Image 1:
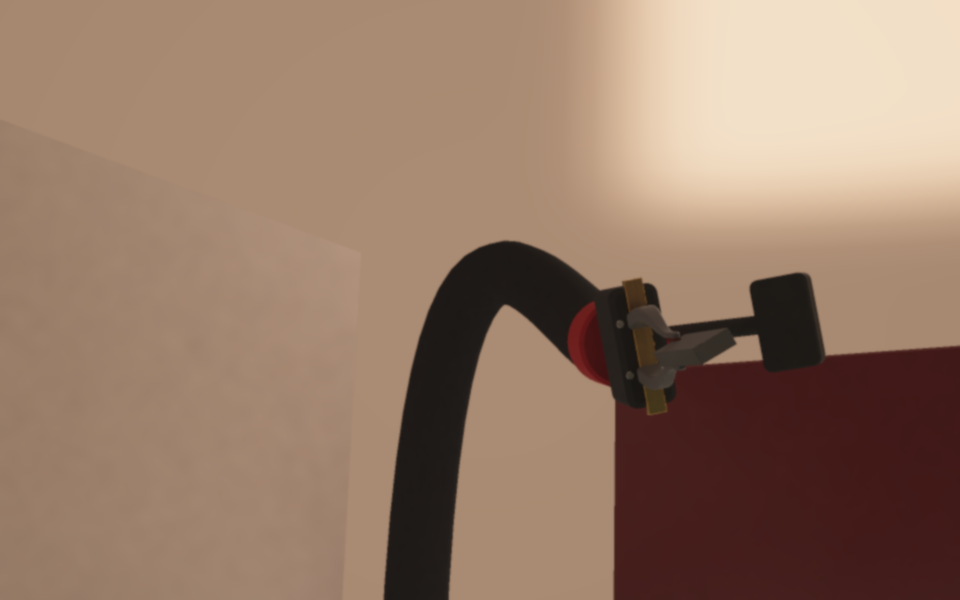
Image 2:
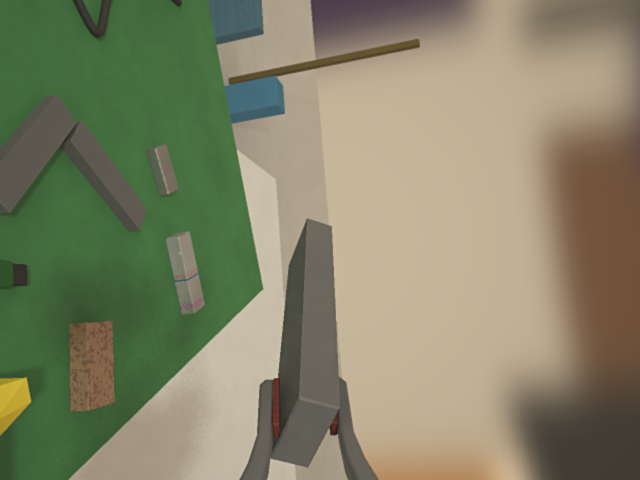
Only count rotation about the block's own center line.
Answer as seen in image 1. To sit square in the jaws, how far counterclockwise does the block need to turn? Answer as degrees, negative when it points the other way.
-19

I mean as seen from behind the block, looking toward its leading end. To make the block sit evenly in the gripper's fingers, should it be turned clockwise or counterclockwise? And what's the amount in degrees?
counterclockwise, 19°

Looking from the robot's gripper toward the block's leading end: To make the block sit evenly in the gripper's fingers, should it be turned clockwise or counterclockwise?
counterclockwise

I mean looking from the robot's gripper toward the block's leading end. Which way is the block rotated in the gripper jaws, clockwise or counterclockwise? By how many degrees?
clockwise, 19°
